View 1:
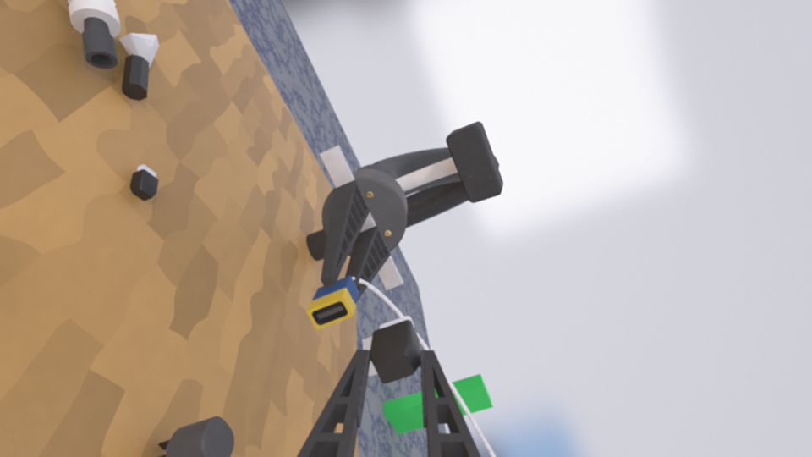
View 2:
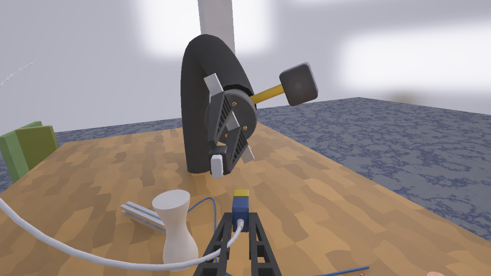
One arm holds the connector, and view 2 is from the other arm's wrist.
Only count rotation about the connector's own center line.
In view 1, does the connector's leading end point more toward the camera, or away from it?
Away
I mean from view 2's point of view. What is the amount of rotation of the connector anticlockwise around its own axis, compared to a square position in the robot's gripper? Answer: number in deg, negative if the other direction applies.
-21
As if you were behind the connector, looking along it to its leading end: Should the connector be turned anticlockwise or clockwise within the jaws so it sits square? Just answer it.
Clockwise
